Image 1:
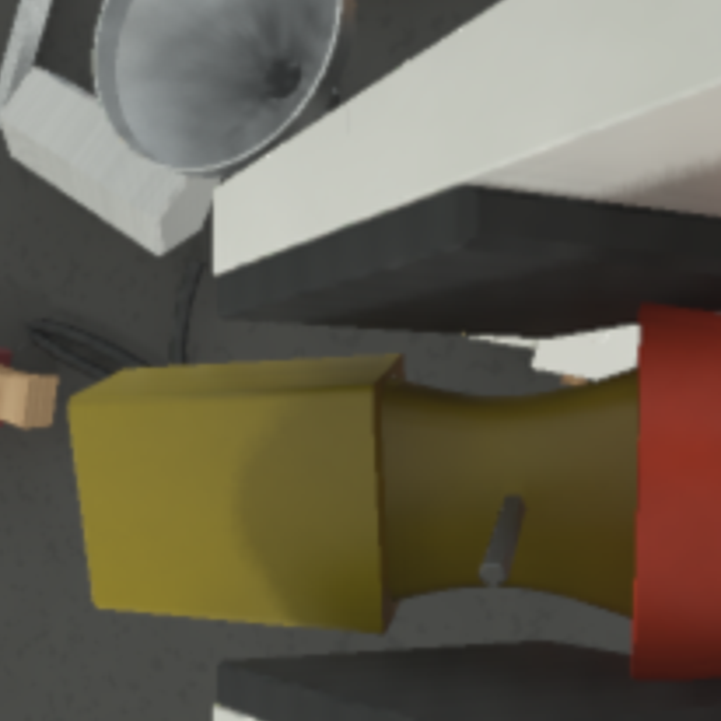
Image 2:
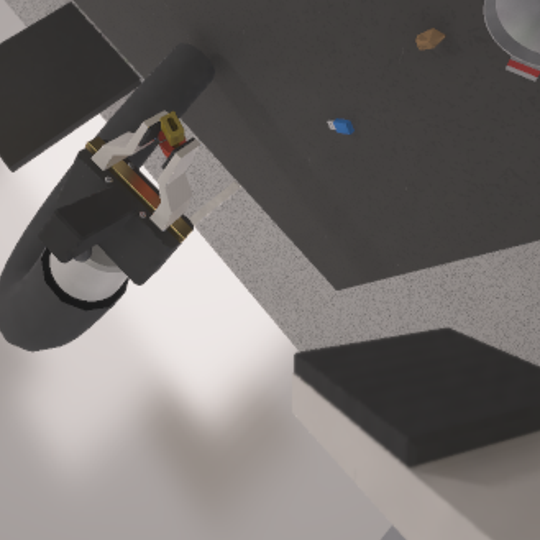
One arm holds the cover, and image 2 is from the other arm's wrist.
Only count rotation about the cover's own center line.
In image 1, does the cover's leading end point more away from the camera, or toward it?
away
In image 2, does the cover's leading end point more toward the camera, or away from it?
toward
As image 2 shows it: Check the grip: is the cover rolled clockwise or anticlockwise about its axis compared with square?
clockwise
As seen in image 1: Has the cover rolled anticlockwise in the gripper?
yes
